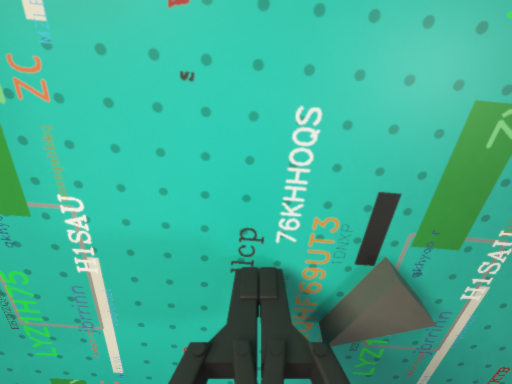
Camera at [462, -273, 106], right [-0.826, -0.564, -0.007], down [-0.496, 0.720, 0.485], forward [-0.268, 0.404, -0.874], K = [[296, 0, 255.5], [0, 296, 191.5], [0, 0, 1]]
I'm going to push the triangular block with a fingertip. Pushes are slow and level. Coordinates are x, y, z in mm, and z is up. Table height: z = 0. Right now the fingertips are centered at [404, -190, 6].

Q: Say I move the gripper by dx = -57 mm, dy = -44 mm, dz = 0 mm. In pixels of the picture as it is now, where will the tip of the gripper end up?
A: [418, 270]

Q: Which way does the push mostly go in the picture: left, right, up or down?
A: right

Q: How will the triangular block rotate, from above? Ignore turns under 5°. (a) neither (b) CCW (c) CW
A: c
